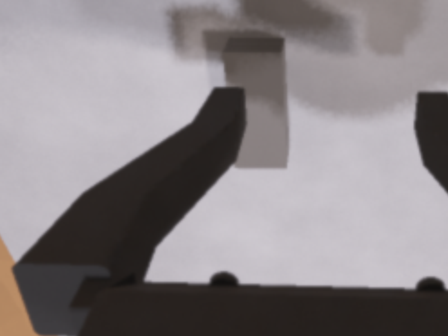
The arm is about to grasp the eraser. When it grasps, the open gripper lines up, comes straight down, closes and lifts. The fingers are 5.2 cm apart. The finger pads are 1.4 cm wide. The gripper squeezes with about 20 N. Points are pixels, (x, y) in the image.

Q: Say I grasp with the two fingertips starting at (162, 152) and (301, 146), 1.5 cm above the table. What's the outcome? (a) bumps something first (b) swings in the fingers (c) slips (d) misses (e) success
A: d
